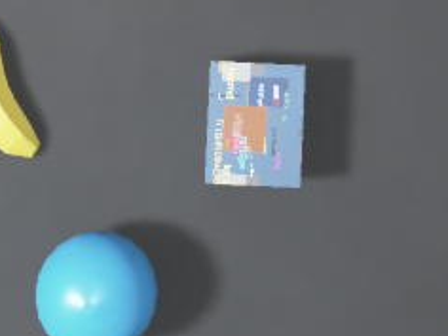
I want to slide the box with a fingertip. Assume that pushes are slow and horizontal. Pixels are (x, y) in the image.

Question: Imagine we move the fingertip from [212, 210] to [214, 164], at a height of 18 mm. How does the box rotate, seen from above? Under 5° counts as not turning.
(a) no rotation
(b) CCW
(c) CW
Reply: c

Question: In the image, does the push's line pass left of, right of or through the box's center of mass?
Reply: Left of it

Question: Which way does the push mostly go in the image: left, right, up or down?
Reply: up
